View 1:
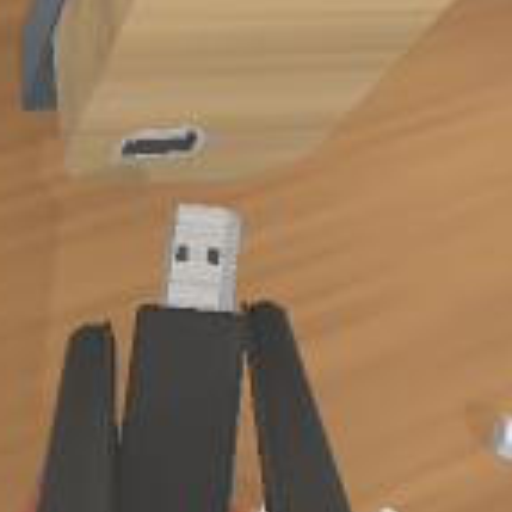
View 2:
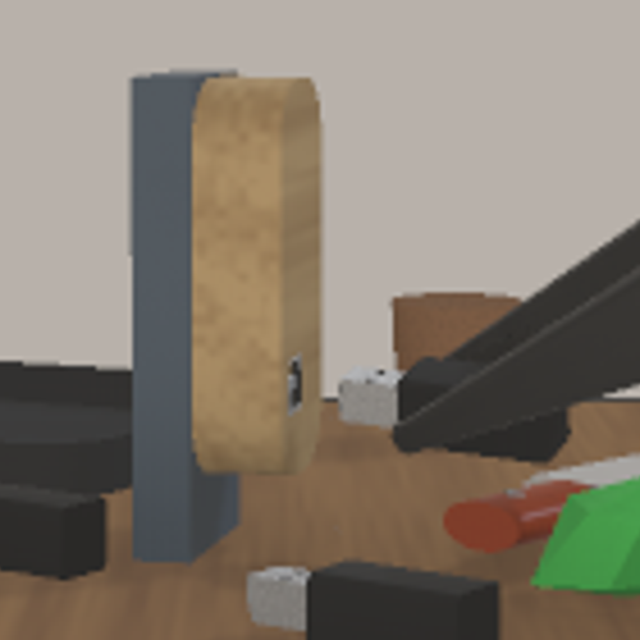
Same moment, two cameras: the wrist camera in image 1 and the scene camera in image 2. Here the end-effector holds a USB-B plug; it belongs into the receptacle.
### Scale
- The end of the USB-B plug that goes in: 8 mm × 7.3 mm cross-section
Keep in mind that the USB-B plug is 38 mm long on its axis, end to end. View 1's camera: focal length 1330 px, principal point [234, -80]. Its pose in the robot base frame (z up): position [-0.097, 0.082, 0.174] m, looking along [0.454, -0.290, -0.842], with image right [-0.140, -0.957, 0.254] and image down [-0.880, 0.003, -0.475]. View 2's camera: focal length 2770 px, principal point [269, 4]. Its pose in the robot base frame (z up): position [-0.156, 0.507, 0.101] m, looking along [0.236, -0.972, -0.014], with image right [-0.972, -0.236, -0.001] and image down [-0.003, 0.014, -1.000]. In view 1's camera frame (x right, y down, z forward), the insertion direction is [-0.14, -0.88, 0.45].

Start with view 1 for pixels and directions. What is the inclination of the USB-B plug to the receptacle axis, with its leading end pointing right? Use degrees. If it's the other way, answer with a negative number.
+14
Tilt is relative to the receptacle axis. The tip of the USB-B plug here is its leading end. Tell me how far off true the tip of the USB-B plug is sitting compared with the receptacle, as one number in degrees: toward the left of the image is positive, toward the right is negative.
-14°
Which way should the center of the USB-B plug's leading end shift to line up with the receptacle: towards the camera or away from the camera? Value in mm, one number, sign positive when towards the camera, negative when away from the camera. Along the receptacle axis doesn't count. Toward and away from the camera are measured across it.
+3
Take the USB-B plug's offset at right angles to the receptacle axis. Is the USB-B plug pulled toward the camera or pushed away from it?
pushed
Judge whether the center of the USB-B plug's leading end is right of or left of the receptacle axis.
Right
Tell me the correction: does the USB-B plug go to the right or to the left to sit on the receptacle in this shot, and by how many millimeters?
To the left, 4 millimeters
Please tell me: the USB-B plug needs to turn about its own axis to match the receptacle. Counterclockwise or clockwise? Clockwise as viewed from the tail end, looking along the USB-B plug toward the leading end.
Clockwise
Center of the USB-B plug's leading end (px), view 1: [204, 213]
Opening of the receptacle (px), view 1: [161, 142]
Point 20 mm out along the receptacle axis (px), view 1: [182, 317]
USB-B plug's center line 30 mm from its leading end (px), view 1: [174, 493]
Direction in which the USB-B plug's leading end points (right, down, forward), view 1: [0.10, -0.88, 0.47]
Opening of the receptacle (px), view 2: [295, 383]
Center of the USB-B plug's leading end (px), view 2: [347, 391]
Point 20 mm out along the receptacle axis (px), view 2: [410, 388]
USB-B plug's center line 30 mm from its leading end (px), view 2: [509, 412]
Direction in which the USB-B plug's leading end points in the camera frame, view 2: [-0.89, -0.05, 0.45]
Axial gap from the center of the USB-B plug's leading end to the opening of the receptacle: 8 mm
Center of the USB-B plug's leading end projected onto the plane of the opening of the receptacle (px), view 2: [301, 390]
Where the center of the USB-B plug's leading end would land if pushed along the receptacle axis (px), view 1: [195, 145]
